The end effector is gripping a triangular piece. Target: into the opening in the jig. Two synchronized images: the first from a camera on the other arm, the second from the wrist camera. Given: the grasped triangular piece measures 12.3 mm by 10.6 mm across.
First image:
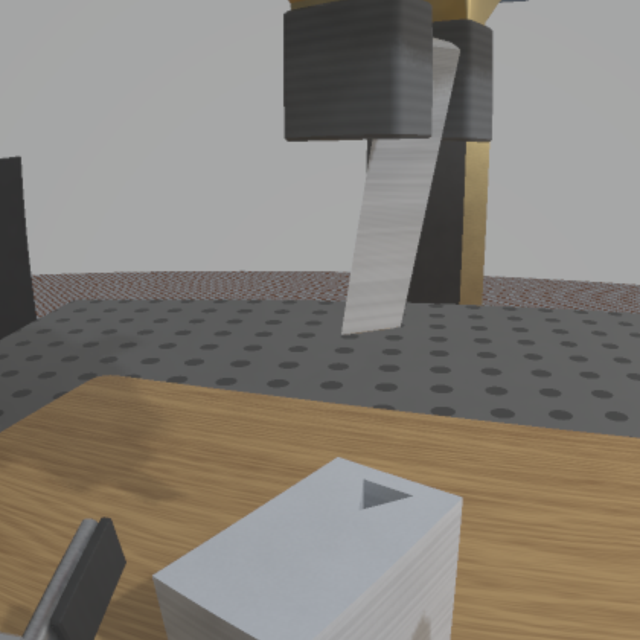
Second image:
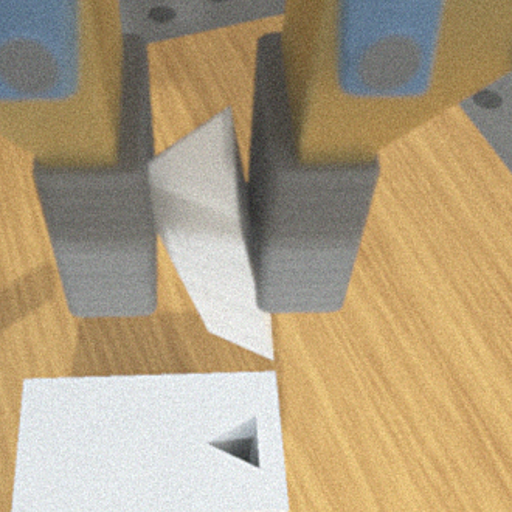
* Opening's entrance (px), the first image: [378, 494]
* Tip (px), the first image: [363, 323]
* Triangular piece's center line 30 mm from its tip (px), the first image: [389, 178]
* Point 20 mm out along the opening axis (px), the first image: [379, 408]
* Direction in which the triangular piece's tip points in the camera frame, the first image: [-0.17, 0.77, 0.62]
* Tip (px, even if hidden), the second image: [250, 328]
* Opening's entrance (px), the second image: [240, 442]
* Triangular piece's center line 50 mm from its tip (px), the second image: [204, 185]
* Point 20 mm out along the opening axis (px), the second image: [245, 396]
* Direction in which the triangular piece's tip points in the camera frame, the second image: [0.14, 0.18, 0.97]
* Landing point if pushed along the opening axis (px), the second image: [240, 425]
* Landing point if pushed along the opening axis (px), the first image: [363, 489]
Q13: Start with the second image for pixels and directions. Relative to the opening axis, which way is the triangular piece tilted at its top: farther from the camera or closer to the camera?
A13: Closer
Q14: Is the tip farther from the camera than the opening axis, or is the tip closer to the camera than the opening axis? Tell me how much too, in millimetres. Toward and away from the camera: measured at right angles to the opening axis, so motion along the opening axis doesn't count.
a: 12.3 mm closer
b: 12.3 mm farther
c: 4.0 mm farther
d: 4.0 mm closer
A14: c
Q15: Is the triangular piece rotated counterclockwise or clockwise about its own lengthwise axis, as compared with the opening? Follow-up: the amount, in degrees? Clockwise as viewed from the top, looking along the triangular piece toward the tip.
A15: Clockwise, 0.5°
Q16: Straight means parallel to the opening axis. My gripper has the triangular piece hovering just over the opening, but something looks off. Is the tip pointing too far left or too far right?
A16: Too far right.
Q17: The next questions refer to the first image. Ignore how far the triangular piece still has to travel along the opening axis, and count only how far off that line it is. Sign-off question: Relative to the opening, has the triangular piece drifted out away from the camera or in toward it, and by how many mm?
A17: Out away from the camera, 2.4 mm
